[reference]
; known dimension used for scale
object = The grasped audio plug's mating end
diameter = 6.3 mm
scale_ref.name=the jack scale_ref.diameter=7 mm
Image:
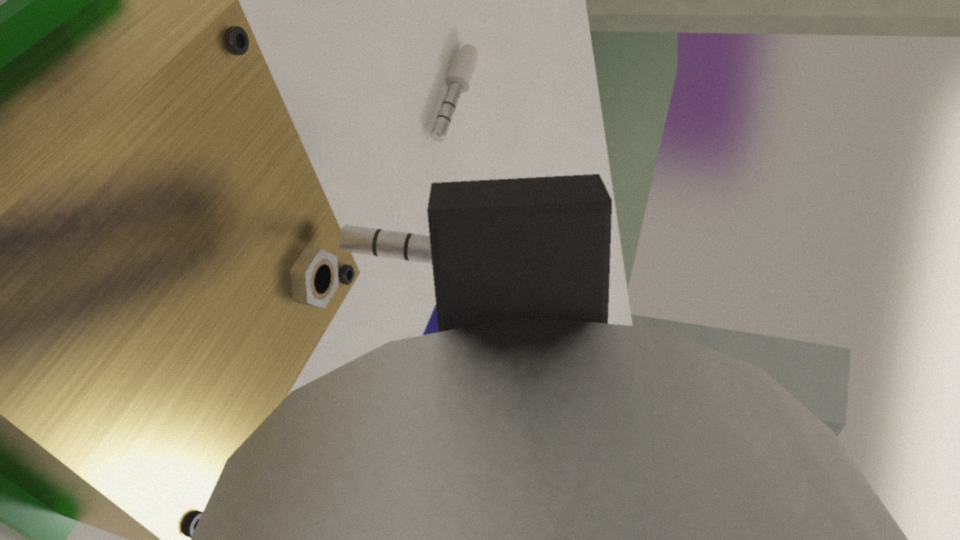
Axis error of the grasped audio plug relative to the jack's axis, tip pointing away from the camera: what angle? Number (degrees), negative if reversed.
-9
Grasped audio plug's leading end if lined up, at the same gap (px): x=324, y=279
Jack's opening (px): x=322, y=279
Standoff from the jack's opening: 0 mm
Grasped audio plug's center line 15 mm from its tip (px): x=401, y=245
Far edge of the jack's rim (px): x=331, y=279
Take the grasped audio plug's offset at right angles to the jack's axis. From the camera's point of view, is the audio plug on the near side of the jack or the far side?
The far side.
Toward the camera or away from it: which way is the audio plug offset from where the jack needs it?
Away
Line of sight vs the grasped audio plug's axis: 67°
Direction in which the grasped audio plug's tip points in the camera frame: [-0.97, -0.14, 0.20]
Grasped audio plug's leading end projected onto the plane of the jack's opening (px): x=339, y=237
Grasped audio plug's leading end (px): x=341, y=237
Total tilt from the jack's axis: 9°
